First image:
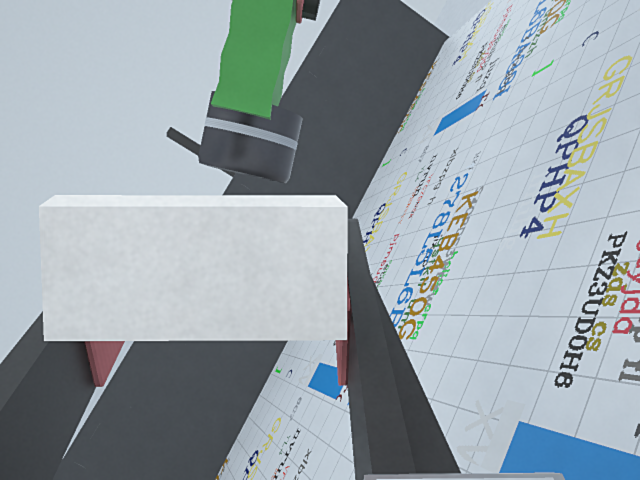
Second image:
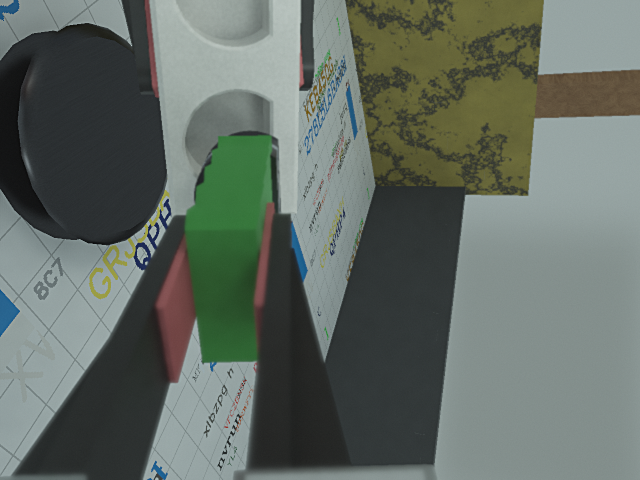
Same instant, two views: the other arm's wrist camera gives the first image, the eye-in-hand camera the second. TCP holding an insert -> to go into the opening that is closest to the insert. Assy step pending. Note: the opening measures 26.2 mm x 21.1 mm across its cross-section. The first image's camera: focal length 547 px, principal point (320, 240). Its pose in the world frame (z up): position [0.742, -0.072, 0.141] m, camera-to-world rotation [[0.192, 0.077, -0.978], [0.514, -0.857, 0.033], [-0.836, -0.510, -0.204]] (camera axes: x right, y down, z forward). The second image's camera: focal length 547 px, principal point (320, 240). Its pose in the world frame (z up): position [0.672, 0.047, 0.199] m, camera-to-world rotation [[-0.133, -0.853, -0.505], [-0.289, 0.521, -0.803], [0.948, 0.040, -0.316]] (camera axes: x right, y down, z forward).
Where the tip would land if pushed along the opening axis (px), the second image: (249, 168)
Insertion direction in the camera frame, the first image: [0.00, 1.00, 0.08]
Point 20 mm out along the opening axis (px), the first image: (242, 98)
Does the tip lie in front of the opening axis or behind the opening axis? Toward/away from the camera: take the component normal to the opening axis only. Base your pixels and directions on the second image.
Behind
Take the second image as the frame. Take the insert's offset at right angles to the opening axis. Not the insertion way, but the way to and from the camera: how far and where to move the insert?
6.8 mm closer to the camera
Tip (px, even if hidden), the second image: (252, 176)
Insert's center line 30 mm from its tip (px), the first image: (263, 35)
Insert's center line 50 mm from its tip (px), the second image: (230, 286)
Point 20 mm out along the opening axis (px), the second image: (250, 174)
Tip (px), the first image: (235, 171)
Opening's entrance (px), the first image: (243, 196)
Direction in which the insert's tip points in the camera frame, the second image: [-0.03, -0.47, 0.88]
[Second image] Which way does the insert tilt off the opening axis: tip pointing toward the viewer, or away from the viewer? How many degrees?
Away, 4 degrees
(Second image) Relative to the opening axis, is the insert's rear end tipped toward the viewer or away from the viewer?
Toward
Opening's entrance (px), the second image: (239, 145)
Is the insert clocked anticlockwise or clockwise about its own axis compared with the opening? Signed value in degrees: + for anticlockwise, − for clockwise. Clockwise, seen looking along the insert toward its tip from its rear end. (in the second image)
2
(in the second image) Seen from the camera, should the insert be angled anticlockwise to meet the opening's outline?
No
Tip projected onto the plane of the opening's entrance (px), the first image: (235, 196)
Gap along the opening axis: 5.3 mm
